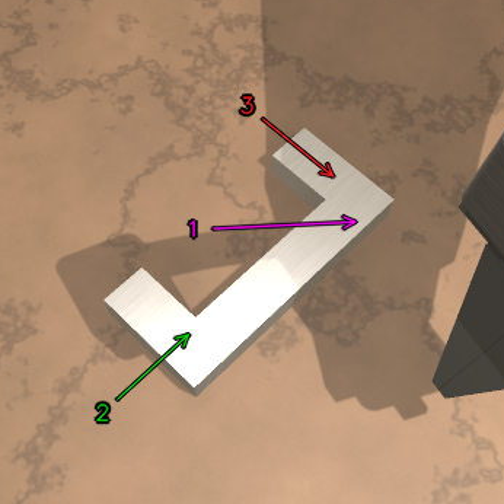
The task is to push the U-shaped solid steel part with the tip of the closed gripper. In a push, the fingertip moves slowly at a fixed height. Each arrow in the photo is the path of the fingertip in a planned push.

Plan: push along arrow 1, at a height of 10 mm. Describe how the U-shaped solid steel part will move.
It slides, and turns clockwise by about 15° (seen from above).
